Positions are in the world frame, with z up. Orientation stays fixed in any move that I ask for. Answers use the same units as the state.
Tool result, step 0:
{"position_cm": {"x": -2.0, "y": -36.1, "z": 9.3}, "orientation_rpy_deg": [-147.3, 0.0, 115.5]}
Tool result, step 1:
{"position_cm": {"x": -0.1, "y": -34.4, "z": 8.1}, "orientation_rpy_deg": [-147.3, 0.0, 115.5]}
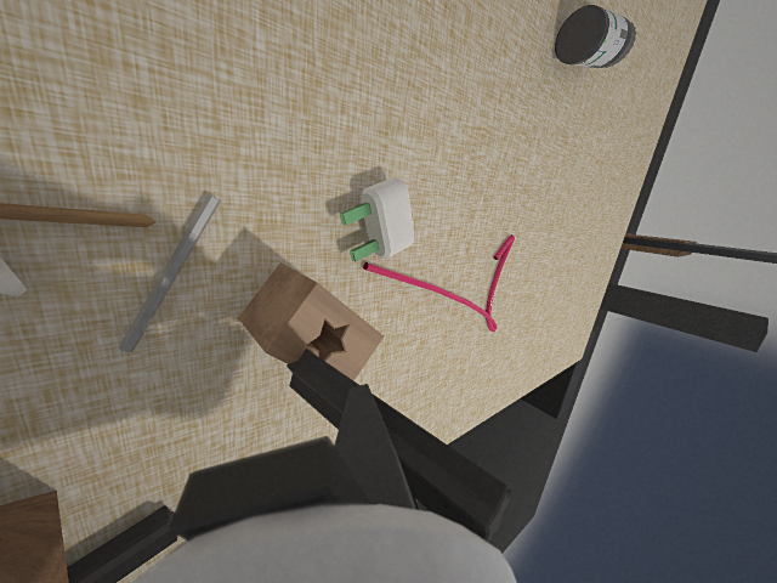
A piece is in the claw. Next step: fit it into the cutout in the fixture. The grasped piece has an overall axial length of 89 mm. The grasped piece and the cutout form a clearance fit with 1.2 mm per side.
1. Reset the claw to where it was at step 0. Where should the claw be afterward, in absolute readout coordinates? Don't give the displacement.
{"x": -2.0, "y": -36.1, "z": 9.3}

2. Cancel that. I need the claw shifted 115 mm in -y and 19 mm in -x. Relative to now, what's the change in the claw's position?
{"x": -1.9, "y": -11.5, "z": 0.0}
